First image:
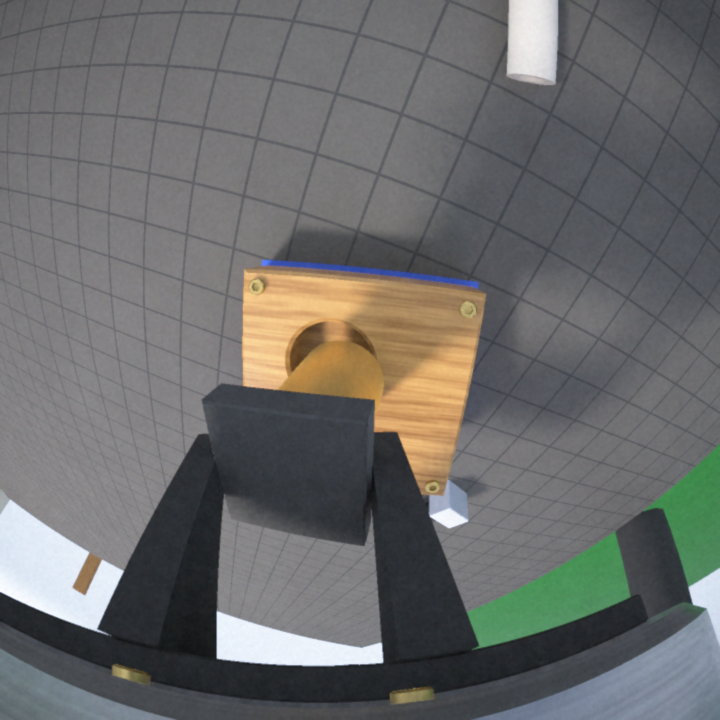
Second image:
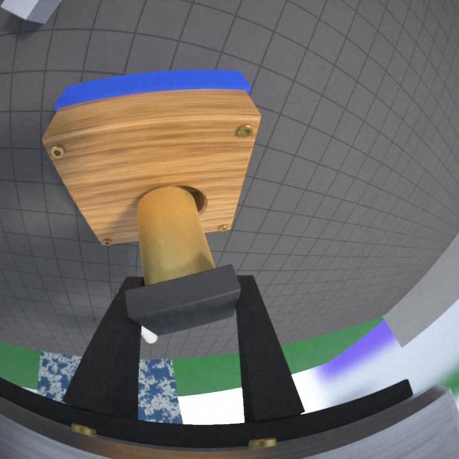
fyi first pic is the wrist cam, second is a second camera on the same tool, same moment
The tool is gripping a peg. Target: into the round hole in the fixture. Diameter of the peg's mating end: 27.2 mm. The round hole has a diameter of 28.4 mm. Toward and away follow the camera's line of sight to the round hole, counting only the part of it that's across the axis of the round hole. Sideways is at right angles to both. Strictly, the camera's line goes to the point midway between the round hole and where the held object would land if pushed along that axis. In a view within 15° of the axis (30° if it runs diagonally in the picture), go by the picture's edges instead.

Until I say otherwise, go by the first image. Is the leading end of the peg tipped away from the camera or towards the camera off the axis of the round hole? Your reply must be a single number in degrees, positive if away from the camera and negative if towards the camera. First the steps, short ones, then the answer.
If it were straight, the peg would be seen about 22° from end-on
It's seen about 28° from end-on
Its back end leans 28 - 22 = 6° away from the camera, so its leading end points towards the camera
=> -6

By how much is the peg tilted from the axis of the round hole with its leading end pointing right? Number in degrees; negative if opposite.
3

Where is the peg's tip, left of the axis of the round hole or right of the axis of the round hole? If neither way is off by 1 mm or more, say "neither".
Right

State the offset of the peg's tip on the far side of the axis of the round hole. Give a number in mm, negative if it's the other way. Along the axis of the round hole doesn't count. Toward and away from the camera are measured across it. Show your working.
The first image: leading end at (343, 378), round hole at (330, 364)
The second image: leading end at (165, 206), round hole at (175, 207)
Let g be the gap along the axis, d the offset away from the first image's camera, and s the offset to the right in the first image
s ≈ 5.8 mm
In the first image it looks 1.8 mm out along the axis: 0.36 g + 0.93 d - 0.06 s = 1.8
In the second image it looks -1.0 mm out along the axis: 0.8 g - 0.55 d - 0.22 s = -1.0
Solving: g = 1.5 mm, d = 1.7 mm
=> 1.7
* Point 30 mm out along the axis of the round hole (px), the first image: (309, 401)
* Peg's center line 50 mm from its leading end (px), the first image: (288, 475)
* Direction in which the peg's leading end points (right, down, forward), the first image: [0.19, -0.36, 0.91]
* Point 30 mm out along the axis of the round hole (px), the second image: (183, 265)
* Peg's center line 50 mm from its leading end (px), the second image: (189, 312)
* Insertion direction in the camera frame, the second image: [-0.22, -0.85, 0.48]
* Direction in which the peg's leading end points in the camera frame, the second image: [-0.31, -0.79, 0.53]
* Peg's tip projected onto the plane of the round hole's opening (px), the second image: (165, 203)
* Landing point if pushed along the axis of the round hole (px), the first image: (343, 376)

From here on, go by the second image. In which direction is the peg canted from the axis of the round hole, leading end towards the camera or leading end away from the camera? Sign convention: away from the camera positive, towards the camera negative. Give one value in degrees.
5

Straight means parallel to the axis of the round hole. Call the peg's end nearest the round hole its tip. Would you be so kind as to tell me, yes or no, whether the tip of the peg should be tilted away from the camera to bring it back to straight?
No
